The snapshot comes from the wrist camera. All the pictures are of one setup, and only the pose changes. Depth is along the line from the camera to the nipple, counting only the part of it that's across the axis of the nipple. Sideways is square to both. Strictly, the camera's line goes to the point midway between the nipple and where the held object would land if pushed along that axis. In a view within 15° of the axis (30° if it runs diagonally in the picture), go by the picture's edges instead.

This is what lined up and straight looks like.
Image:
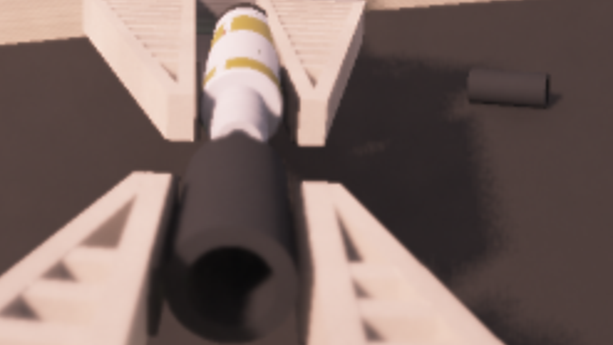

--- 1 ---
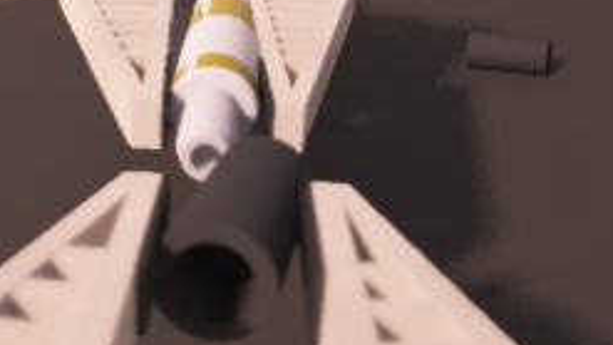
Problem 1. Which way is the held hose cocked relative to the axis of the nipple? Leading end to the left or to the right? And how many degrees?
right, 10 degrees
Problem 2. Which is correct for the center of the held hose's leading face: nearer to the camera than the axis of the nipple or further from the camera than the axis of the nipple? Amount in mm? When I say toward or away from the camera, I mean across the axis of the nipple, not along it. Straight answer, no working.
further, 0.7 mm
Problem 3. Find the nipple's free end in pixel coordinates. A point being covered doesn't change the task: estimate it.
(205, 158)
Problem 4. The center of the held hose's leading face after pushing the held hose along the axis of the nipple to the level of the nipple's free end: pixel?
(263, 166)
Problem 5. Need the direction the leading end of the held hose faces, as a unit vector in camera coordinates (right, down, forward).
[0.18, -0.21, 0.96]

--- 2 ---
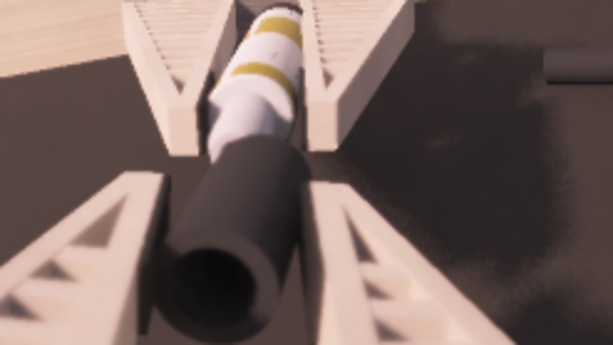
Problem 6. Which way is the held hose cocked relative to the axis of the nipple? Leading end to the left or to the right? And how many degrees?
right, 3 degrees
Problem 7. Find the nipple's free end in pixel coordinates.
(235, 155)
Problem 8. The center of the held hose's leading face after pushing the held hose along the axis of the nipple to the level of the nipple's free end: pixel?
(268, 159)
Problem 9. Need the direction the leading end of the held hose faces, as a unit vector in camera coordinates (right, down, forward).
[0.17, -0.23, 0.96]

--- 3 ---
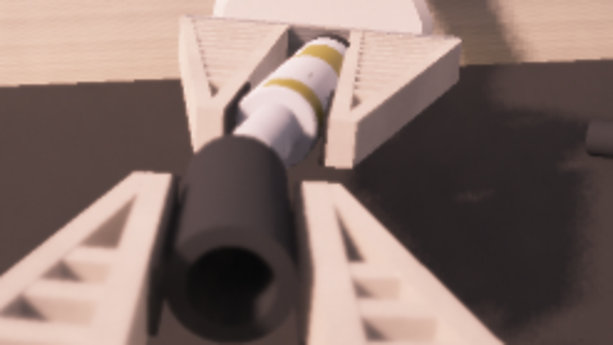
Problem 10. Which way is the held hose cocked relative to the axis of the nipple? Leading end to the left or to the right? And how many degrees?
left, 12 degrees
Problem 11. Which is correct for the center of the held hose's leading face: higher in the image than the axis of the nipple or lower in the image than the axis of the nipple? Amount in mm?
higher, 0.7 mm
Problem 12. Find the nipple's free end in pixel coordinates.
(251, 156)
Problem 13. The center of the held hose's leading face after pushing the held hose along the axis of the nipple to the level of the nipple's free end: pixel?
(259, 153)
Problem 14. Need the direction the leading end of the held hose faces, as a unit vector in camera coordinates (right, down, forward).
[0.00, -0.22, 0.97]

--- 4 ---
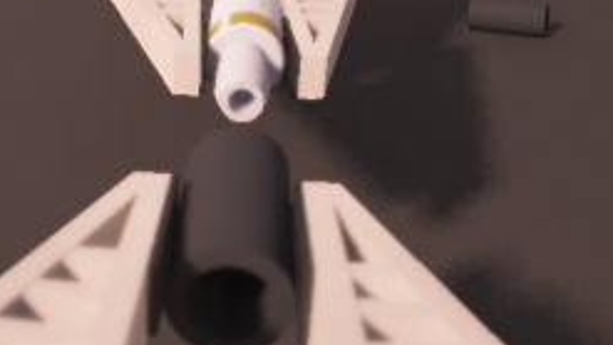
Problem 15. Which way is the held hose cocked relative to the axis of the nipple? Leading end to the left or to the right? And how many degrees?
0 degrees
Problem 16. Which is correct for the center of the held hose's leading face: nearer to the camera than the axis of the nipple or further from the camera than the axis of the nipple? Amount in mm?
nearer, 0.1 mm
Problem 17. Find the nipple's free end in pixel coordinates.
(241, 101)
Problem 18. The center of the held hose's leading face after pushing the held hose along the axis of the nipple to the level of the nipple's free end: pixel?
(241, 101)
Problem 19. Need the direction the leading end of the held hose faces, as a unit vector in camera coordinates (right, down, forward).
[0.02, -0.33, 0.94]

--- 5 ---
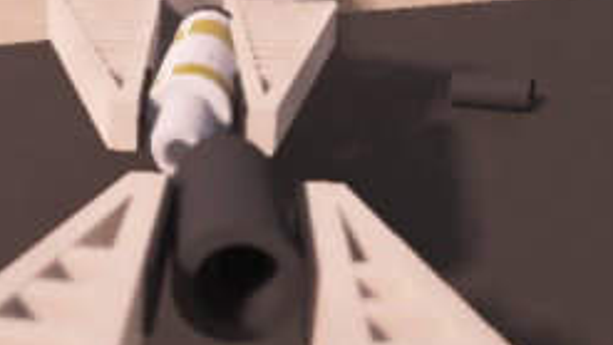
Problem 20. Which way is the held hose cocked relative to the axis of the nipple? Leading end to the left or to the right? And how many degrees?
left, 5 degrees
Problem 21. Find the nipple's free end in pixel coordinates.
(178, 153)
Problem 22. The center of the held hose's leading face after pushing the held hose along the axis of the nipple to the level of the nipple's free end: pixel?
(226, 157)
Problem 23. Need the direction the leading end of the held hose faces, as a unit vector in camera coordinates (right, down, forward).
[-0.08, -0.22, 0.97]

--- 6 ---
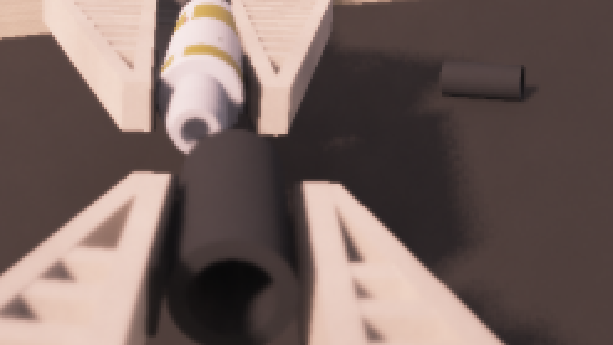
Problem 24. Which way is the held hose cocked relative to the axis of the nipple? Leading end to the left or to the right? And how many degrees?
0 degrees
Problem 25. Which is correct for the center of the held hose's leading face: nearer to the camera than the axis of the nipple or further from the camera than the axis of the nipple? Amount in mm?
further, 2.9 mm
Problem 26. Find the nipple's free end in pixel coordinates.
(195, 132)
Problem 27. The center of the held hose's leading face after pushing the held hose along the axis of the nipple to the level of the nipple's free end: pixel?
(232, 150)
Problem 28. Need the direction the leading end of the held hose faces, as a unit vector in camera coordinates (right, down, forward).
[-0.02, -0.29, 0.96]

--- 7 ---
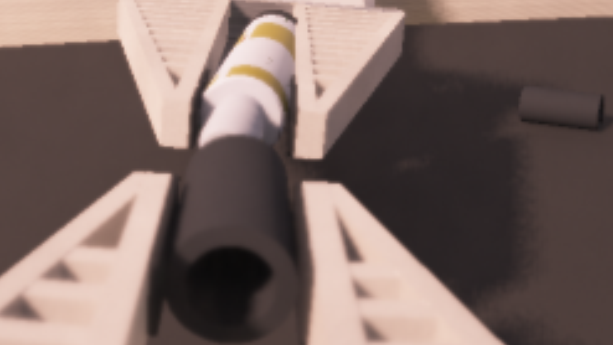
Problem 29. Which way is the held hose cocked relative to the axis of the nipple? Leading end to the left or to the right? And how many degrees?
left, 6 degrees
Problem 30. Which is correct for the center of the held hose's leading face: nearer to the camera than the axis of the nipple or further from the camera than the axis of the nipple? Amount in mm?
nearer, 1.4 mm
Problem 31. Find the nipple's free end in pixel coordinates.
(225, 152)
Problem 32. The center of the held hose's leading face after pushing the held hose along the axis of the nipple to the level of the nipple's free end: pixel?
(246, 153)
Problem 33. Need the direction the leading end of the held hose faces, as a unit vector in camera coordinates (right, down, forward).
[0.00, -0.22, 0.97]
